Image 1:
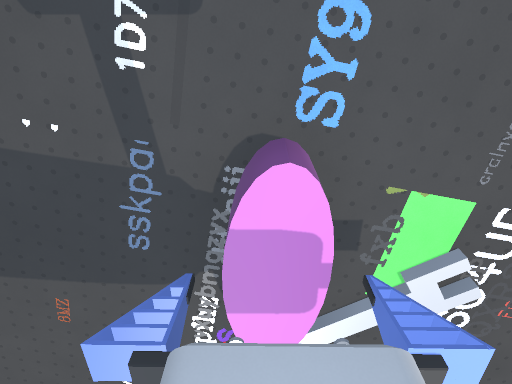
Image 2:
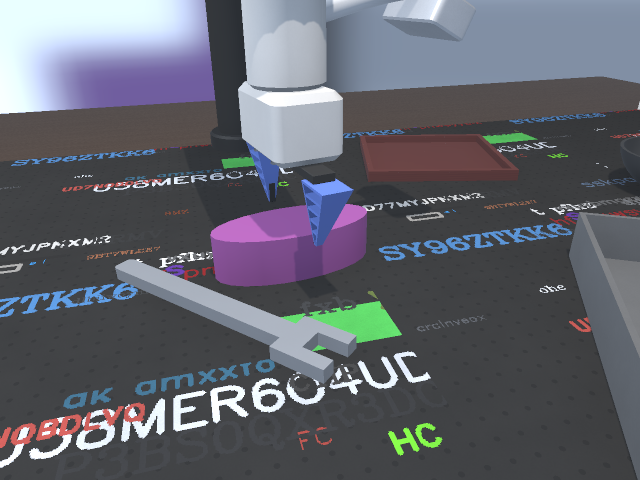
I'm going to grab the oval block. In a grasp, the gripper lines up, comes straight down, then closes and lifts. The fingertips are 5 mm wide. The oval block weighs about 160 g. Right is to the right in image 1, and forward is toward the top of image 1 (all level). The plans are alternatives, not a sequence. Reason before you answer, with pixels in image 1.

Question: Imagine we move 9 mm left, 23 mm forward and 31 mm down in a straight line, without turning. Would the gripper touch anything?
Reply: Path of the gripper's tip: (278, 277) to (260, 207)
Height above the table: 36 mm to 5 mm
Nothing is in the way.
Answer: No.

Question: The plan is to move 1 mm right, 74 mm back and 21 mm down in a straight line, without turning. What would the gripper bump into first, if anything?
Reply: Path of the gripper's tip: (278, 277) to (274, 343)
Height above the table: 36 mm to 16 mm
Nothing is in the way.
Answer: Nothing

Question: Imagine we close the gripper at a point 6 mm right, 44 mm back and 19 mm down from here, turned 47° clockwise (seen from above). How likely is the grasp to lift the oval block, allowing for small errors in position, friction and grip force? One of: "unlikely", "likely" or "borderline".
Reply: Open fingertips: (237, 274) and (327, 347)
Their height above the table: 18 mm
Way in: a finger hits the oval block at (238, 293).
Answer: unlikely

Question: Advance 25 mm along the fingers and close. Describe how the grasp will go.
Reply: Open fingertips: (202, 247) and (350, 248)
Their height above the table: 11 mm
Way in: clear.
The fingers overlap it by 24 mm from their tips.
Width at the pads: 53 mm
Once gripped, the pads press on it head-on.
Weight: about 160 g
Center of mass: (274, 254), 1 mm horizontally from the middle of where it's gripped
The pads can hold that.
Answer: It's held firmly, and lifts cleanly.

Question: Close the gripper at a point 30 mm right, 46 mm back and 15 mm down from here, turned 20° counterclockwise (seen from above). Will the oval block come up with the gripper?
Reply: Open fingertips: (259, 335) and (395, 303)
Their height above the table: 21 mm
Way in: a finger hits the oval block at (257, 353).
Answer: No

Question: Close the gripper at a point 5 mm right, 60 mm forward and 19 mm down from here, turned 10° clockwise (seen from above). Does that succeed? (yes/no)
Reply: Open fingertips: (202, 133) and (376, 164)
Their height above the table: 17 mm
Way in: clear.
The fingers overlap it by 18 mm from their tips.
They meet a corner or a slope.
That's too steep for friction to hold.
Answer: no
